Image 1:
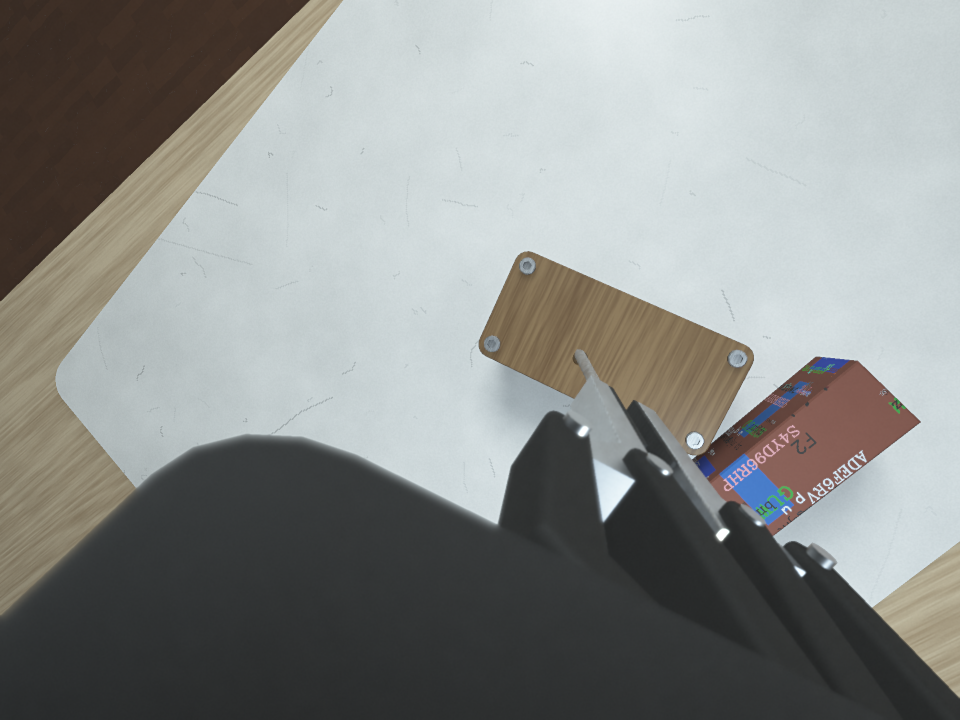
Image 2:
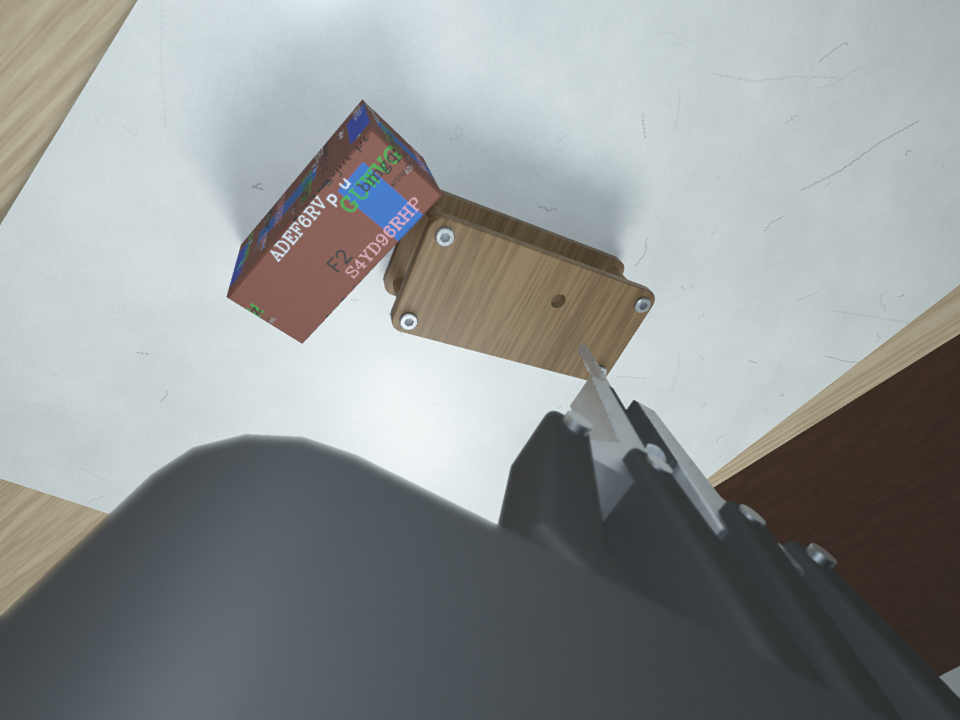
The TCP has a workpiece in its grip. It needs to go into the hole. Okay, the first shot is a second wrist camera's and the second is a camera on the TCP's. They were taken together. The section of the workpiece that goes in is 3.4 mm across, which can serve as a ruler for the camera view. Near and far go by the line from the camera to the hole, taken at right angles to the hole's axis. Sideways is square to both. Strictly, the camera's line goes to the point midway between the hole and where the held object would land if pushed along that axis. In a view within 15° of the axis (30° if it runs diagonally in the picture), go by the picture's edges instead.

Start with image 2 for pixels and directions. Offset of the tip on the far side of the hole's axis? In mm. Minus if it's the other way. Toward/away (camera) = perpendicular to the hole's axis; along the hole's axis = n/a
+3
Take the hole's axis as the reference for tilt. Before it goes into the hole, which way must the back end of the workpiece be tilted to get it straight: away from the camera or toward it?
The back end must be tilted 21° away from the camera.
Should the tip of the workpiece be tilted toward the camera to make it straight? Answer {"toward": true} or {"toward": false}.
{"toward": true}
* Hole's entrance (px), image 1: [580, 358]
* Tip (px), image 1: [577, 349]
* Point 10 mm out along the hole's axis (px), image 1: [578, 359]
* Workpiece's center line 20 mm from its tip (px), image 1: [588, 370]
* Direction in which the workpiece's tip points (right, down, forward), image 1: [0.00, -0.32, 0.95]
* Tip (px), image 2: [580, 344]
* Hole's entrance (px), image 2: [558, 301]
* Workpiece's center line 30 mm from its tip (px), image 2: [598, 377]
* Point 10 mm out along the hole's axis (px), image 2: [568, 315]
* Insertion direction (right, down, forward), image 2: [-0.23, -0.56, 0.80]
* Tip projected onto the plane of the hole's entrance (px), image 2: [556, 310]
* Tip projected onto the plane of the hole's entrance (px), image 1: [580, 348]
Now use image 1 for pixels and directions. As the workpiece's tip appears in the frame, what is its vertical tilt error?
Tip tilted up
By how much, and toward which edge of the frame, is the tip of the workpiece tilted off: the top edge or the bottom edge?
16° toward the top edge
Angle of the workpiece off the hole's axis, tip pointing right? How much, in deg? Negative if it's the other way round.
-13
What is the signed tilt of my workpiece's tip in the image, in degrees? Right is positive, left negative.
-13°
